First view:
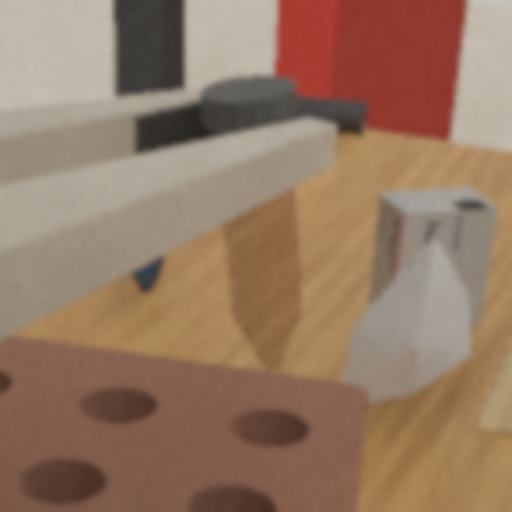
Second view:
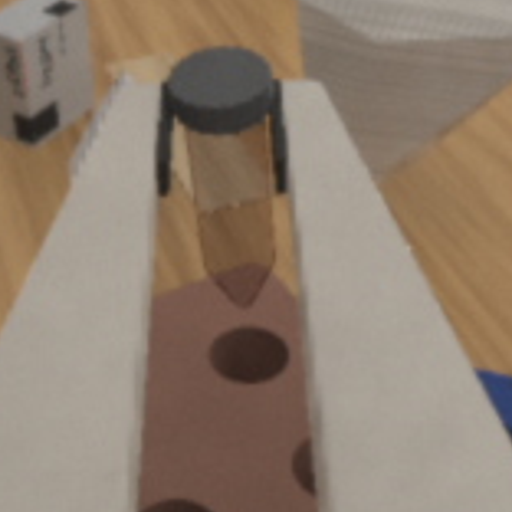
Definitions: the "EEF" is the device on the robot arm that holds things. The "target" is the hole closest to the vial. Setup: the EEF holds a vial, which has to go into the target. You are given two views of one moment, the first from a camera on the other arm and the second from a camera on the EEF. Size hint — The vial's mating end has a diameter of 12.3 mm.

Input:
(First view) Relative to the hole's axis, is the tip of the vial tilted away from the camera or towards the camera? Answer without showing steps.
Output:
Away

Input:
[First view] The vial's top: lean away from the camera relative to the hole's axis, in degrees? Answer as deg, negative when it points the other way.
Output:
-2
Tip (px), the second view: (243, 302)
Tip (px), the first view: (272, 366)

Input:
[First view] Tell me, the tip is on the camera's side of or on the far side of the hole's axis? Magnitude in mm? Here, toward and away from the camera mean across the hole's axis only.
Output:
Far side, 1.2 mm

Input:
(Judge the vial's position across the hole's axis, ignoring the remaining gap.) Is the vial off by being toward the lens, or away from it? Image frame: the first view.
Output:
Away from the lens, 1.2 mm.

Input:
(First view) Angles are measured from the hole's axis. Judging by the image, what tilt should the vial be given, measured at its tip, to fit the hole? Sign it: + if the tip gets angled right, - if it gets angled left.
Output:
-7°
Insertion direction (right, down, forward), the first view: [-0.05, 0.86, 0.51]
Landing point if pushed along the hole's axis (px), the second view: (243, 351)
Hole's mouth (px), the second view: (248, 354)
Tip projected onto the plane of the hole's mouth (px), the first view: (268, 424)
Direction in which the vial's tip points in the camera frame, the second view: [0.09, 0.75, 0.66]
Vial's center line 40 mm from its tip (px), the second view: (224, 124)
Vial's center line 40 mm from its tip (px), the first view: (252, 145)
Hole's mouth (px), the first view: (269, 427)
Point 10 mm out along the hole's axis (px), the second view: (249, 313)
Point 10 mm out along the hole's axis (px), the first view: (272, 378)
